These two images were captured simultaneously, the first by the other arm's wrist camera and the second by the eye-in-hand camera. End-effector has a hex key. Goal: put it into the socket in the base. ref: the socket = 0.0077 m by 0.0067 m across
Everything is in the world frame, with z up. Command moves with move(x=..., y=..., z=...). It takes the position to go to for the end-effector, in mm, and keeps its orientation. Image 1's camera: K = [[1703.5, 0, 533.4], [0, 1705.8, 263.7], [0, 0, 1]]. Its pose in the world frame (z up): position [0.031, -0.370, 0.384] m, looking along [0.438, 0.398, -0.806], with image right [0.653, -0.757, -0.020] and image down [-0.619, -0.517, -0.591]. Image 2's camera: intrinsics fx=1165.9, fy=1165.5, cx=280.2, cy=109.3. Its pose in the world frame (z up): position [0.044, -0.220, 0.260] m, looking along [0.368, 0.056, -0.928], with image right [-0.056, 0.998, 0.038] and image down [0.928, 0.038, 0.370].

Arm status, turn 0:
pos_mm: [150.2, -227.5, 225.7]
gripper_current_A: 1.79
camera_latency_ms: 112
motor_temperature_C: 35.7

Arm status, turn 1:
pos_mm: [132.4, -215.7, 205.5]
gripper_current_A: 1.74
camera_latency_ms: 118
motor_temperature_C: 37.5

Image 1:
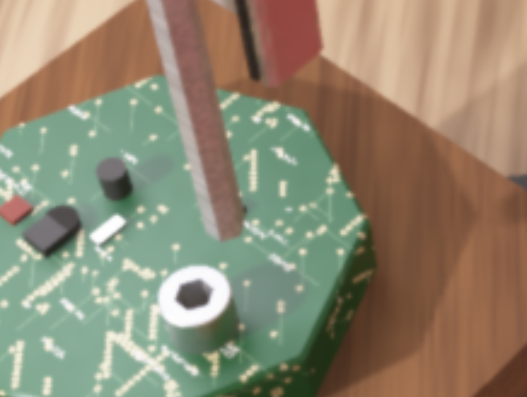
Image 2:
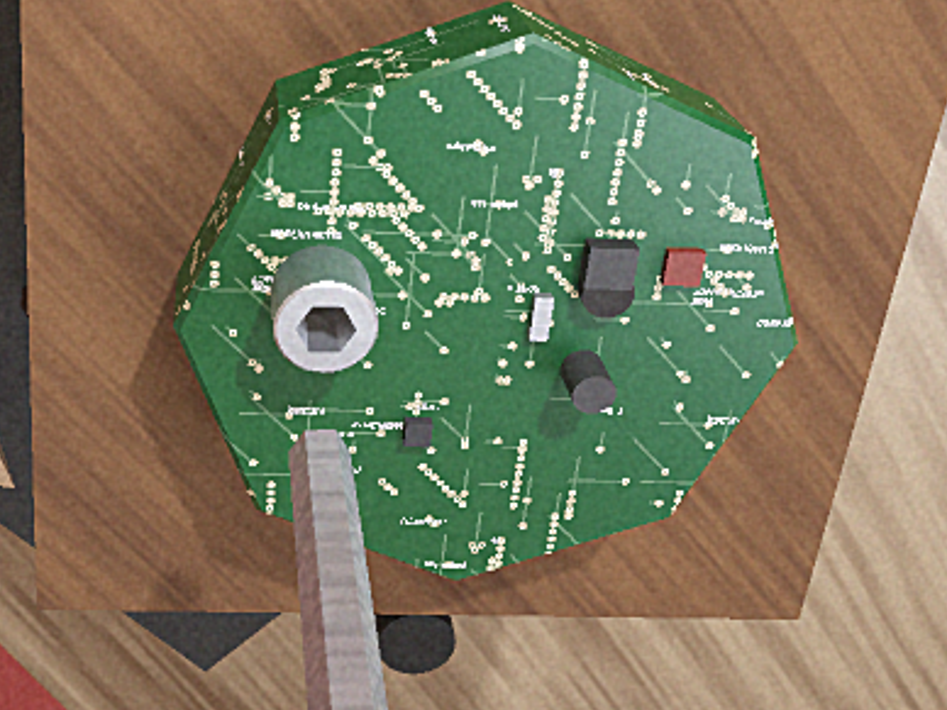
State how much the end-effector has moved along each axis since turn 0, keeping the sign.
[-17.8, 11.8, -20.2]
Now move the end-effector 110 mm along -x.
move(x=22.4, y=-215.7, z=205.5)
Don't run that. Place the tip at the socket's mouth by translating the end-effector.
move(x=122.9, y=-214.7, z=194.5)
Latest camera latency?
118 ms
